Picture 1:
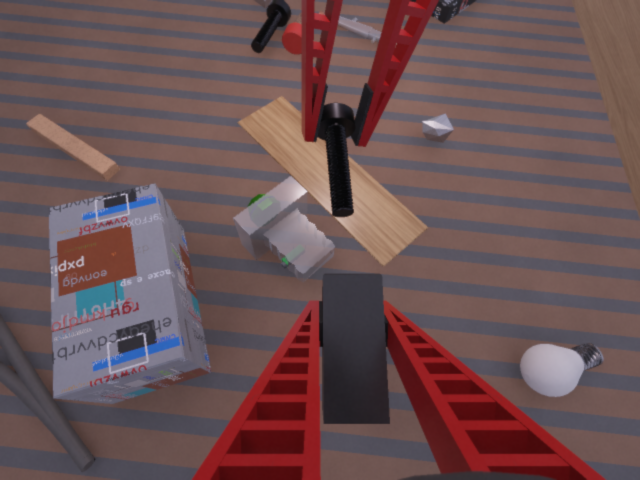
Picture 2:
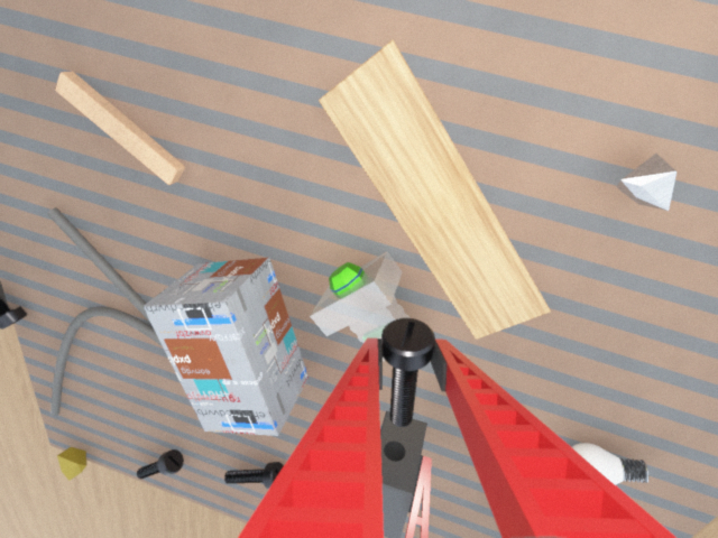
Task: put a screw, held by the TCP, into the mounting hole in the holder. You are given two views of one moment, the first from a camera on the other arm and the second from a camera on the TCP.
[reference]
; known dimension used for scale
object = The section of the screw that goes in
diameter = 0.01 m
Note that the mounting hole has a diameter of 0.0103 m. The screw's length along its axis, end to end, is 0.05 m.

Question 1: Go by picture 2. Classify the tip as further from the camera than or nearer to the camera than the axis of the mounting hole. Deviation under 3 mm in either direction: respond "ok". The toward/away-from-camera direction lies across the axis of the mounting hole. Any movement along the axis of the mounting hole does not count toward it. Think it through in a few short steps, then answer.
Picture 2: tip at (401, 417), mounting hole at (394, 451)
Picture 1: tip at (343, 213), mounting hole at (344, 282)
Let g be the gap along the axis, d the offset away from picture 2's camera, and s the offset to the right in picture 2
s ≈ -0.3 mm
In picture 2 it looks 13.6 mm out along the axis: 0.51 g + 0.86 d = 13.6
In picture 1 it looks 29.7 mm out along the axis: 0.98 g - 0.2 d - 0.02 s = 29.7
Solving: g = 29.9 mm, d = -1.9 mm
Answer: ok

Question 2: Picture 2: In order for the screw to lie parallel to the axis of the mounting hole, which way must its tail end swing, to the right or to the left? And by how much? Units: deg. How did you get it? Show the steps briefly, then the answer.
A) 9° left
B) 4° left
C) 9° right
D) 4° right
Tip at (401, 417)
50 mm back along its center line: (408, 334)
If it were straight, that would be at (418, 335)
The difference has a component of 10.1 px to the left
At about 2.86 px/mm, that's 10.1 / 2.86 = 3.5 mm
Its tail end leans asin(3.5 / 50) = 4° that way, so its tip points to the right
Answer: D
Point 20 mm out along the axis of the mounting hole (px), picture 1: (343, 236)
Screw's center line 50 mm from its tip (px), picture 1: (333, 114)
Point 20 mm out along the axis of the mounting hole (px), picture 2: (399, 427)
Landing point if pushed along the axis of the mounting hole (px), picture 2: (393, 454)
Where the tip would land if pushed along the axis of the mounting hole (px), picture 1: (344, 281)

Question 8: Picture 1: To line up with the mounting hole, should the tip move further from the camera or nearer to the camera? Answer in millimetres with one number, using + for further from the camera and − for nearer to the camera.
1.8
